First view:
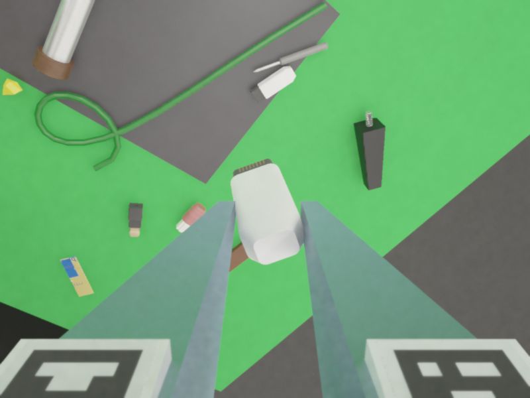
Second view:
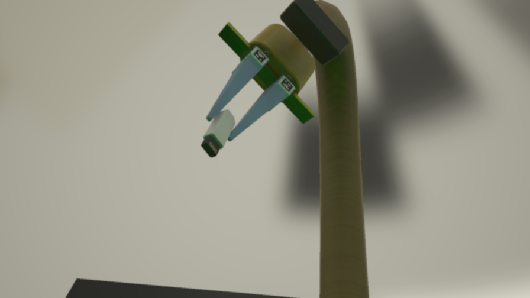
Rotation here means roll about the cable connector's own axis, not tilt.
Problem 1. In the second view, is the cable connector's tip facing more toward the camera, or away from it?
Toward
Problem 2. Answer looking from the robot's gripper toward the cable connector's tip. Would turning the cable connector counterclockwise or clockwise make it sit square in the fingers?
Clockwise
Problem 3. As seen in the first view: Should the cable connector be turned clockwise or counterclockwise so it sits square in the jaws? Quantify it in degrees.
Clockwise, 18°
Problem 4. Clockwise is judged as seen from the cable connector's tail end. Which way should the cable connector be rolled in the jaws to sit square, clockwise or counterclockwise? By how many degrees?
Clockwise, 18°
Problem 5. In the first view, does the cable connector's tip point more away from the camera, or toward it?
Away
